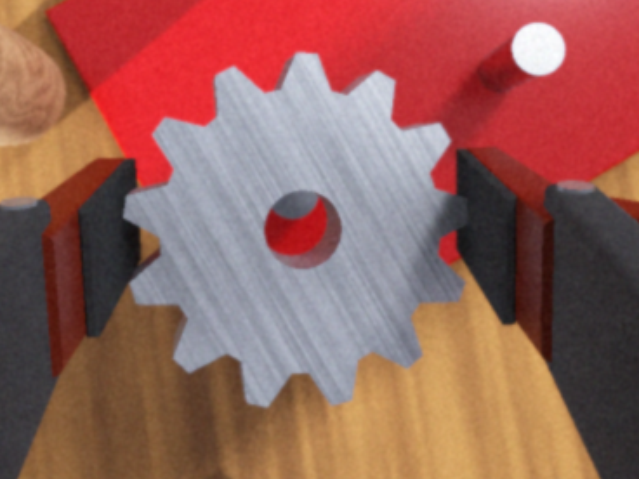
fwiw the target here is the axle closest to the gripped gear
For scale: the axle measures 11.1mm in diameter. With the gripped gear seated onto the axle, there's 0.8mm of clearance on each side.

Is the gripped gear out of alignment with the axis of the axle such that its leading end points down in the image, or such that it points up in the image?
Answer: Up
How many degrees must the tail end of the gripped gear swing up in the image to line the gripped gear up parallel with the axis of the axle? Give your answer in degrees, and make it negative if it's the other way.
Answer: 3.7
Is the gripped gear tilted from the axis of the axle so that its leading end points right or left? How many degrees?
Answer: Left, 7.4°
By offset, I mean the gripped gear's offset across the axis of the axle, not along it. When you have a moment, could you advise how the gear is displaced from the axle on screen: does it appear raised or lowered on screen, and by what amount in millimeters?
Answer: Lowered, 4.5 mm
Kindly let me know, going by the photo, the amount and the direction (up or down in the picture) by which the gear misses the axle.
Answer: Down, 4.5 mm
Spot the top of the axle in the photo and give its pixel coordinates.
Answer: (292, 193)
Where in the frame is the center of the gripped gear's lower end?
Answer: (292, 220)
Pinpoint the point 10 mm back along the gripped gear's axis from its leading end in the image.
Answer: (299, 226)
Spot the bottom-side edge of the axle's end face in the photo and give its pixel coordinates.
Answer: (292, 219)
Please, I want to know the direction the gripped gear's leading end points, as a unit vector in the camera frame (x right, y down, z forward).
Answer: [-0.13, 0.04, 0.99]
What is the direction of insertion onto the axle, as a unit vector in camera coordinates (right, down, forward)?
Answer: [0.00, 0.11, 0.99]
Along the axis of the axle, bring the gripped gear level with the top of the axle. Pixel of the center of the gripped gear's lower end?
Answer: (292, 214)
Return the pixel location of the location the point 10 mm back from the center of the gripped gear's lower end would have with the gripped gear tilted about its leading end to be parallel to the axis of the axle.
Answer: (291, 222)
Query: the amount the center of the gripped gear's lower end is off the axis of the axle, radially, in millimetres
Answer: 4.5 mm
